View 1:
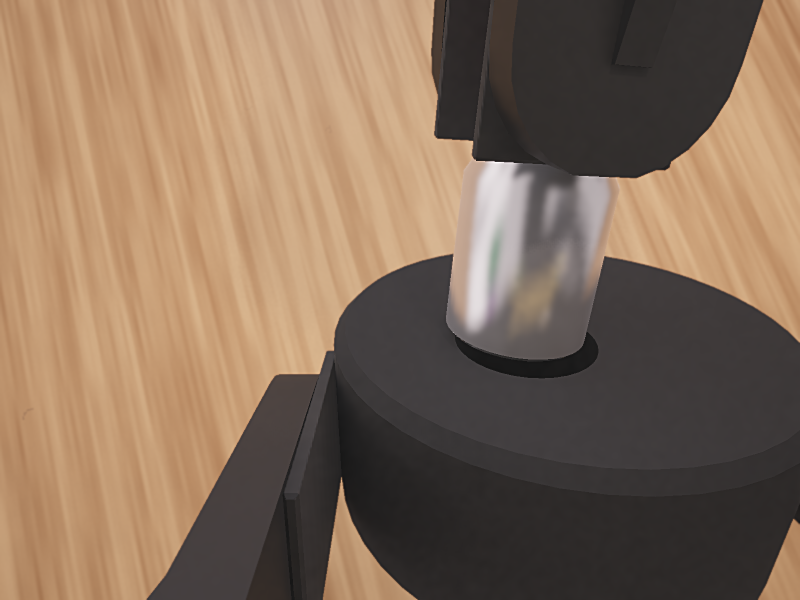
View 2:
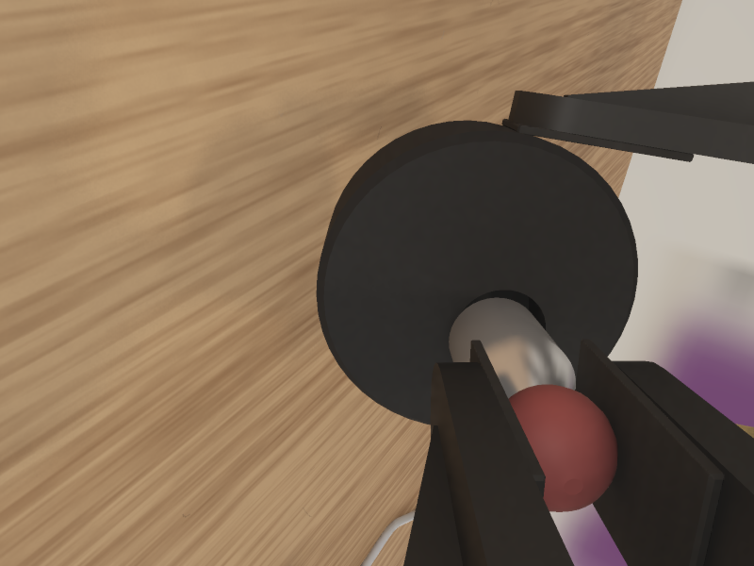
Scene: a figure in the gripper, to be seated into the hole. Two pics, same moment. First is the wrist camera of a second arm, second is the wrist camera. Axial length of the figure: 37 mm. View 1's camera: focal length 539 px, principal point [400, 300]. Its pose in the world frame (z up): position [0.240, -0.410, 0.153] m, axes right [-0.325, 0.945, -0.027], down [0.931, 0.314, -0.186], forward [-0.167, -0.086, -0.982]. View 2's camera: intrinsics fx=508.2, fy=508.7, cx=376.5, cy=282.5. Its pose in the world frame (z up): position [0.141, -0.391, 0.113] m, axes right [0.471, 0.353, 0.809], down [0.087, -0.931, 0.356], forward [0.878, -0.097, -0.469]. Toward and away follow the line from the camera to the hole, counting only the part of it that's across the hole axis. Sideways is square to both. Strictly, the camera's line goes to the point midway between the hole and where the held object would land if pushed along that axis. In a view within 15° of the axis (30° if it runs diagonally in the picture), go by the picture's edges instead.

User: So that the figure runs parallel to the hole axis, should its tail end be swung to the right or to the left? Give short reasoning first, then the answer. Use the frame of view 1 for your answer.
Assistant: Leading end at [513, 329]
10 mm back along its center line: [527, 245]
If it were straight, that would be at [521, 246]
The difference has a component of 6.6 px to the right
At about 9.61 px/mm, that's 6.6 / 9.61 = 0.7 mm
Its tail end leans asin(0.7 / 10) = 4° that way, so its leading end points to the left
Answer: Left
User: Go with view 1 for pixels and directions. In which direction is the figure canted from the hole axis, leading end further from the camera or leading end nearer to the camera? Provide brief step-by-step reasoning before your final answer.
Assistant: If it were straight, the figure would be seen about 63° from end-on
It's seen about 65° from end-on
Its tail end leans 65 - 63 = 2° further from the camera, so its leading end points nearer to the camera
Answer: Nearer
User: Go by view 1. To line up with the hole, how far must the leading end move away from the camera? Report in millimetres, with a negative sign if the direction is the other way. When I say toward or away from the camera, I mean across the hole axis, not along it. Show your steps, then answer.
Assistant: View 1: leading end at [513, 329], hole at [524, 339]
View 2: leading end at [493, 339], hole at [499, 332]
Let g be the gap along the axis, d the offset away from view 1's camera, and s the offset to the right in view 1
s ≈ -1.4 mm
In view 1 it looks 1.0 mm out along the axis: 0.88 g + 0.47 d + 0.01 s = 1.0
In view 2 it looks 0.6 mm out along the axis: 0.51 g - 0.68 d - 0.53 s = 0.6
Solving: g = 0.7 mm, d = 0.8 mm
Answer: -0.8
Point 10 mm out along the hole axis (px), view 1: [534, 256]
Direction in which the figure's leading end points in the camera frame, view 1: [-0.08, 0.92, 0.39]
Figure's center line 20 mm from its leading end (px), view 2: [525, 399]
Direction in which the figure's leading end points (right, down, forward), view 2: [0.00, -0.30, 0.96]
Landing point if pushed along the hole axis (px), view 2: [492, 337]
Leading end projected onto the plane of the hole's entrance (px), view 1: [512, 335]
